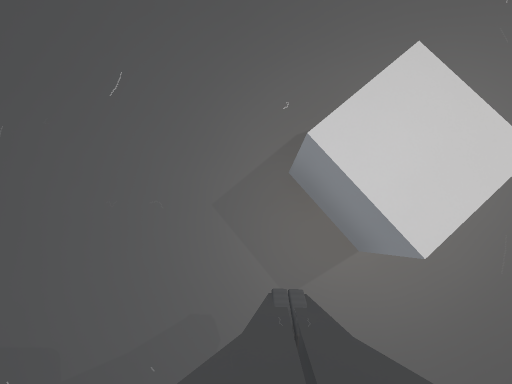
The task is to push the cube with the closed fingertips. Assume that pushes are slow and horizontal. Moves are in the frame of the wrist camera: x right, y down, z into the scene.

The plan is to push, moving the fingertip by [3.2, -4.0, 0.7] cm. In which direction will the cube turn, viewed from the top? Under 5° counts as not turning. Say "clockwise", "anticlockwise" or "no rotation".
no rotation
